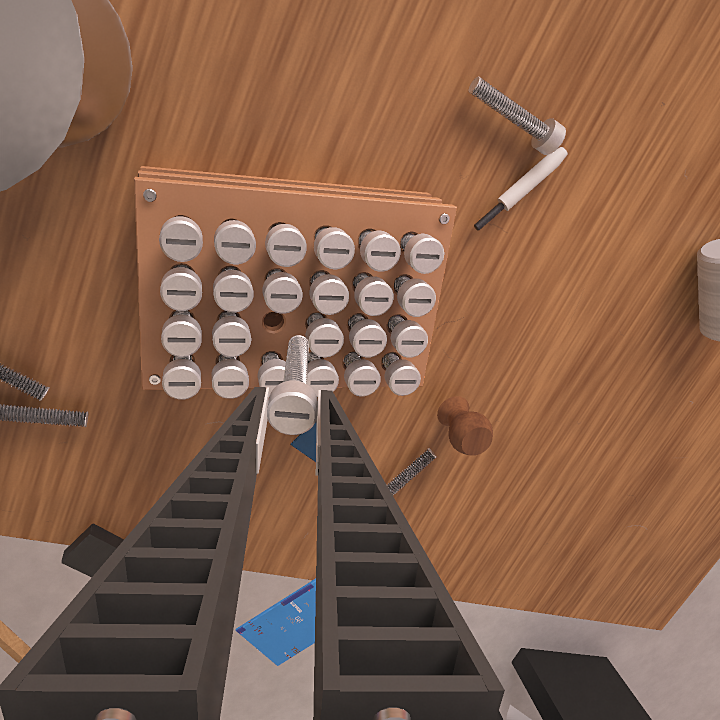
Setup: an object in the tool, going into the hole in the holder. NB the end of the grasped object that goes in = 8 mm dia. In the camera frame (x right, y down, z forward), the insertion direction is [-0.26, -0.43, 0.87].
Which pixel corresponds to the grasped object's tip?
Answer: [298, 344]
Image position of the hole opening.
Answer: [274, 322]
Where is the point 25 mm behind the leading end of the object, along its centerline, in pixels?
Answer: [295, 373]
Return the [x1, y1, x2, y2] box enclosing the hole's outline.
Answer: [263, 312, 284, 331]
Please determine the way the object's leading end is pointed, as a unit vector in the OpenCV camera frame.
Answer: [-0.06, -0.43, 0.90]
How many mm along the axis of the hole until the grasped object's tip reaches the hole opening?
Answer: 38 mm
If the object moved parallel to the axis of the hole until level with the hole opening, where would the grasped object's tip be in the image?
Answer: [284, 309]
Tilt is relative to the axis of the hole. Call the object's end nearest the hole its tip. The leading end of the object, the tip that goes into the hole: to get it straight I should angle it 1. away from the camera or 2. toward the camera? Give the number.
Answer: 2
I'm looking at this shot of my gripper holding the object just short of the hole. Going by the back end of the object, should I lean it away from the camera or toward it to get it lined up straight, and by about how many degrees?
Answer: Away from the camera, 4°
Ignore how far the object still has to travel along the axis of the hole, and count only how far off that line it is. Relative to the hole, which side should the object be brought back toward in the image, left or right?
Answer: Left
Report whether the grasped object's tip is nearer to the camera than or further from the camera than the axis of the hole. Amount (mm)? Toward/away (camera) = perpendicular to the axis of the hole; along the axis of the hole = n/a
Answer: 4 mm nearer
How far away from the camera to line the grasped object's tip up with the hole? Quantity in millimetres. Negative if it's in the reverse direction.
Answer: 4
